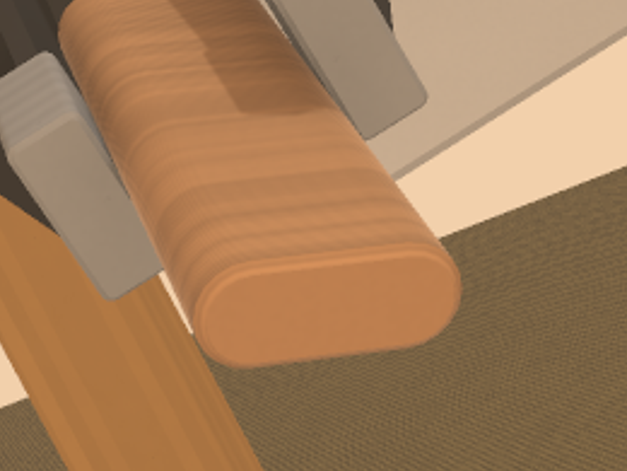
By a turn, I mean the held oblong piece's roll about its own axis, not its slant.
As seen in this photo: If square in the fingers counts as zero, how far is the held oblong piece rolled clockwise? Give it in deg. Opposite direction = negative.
+29

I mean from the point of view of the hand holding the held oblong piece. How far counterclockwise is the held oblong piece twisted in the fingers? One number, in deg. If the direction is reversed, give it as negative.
+29

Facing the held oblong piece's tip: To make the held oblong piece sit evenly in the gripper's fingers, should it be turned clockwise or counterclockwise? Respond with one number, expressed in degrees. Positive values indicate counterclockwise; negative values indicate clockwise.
+29
